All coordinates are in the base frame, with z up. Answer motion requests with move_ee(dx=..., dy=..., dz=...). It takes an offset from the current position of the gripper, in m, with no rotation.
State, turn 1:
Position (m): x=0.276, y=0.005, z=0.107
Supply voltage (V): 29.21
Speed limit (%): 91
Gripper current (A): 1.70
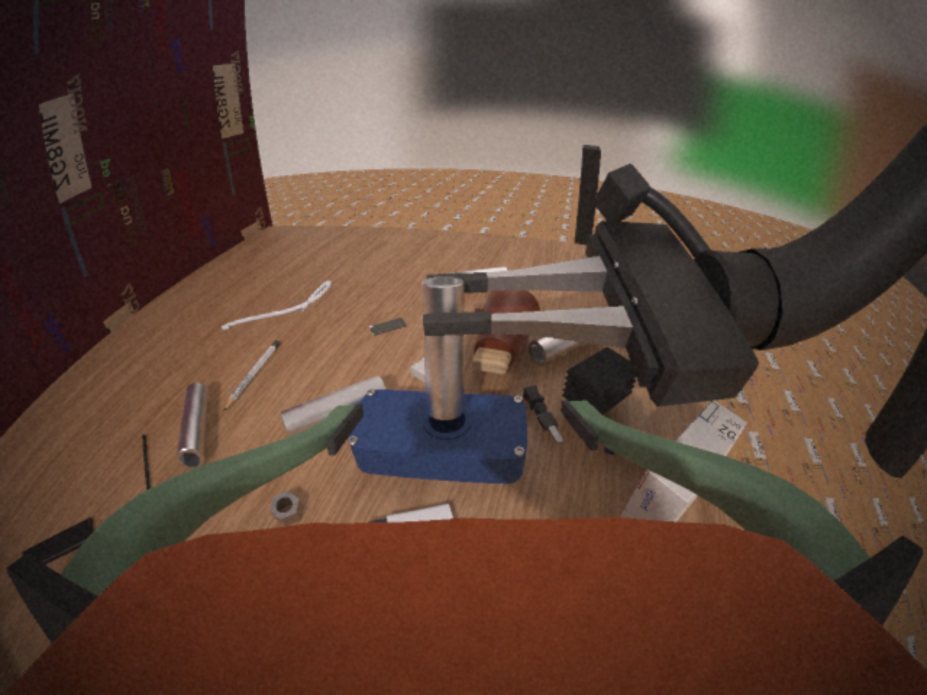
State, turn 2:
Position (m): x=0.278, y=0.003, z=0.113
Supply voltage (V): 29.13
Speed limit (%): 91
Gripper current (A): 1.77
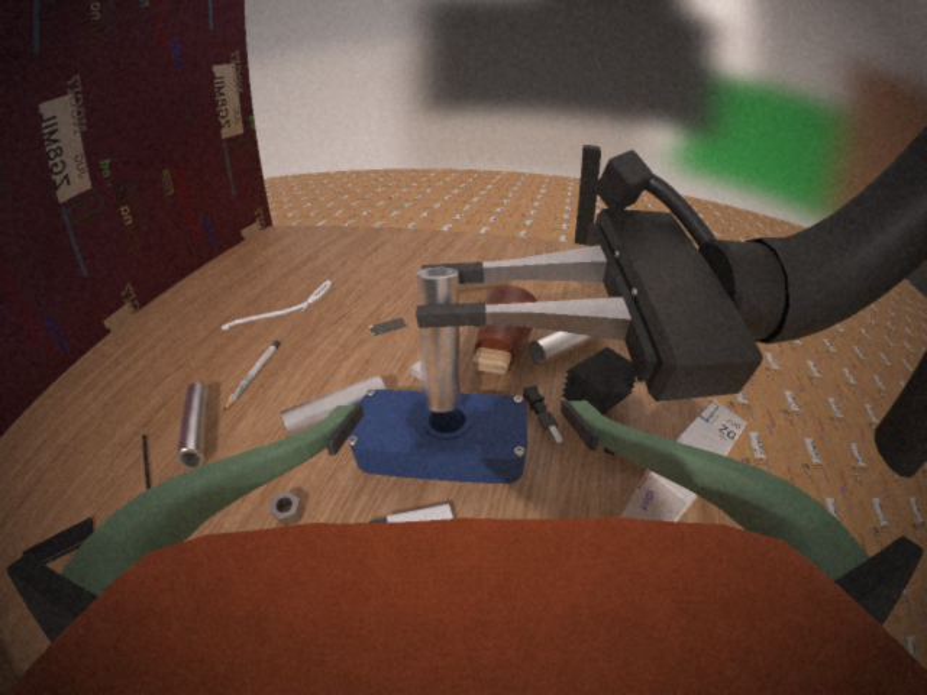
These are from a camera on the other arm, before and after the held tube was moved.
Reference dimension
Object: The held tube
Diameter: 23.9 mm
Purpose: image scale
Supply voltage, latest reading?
29.13 V
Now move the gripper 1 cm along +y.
move_ee(dx=0.000, dy=0.010, dz=0.000)
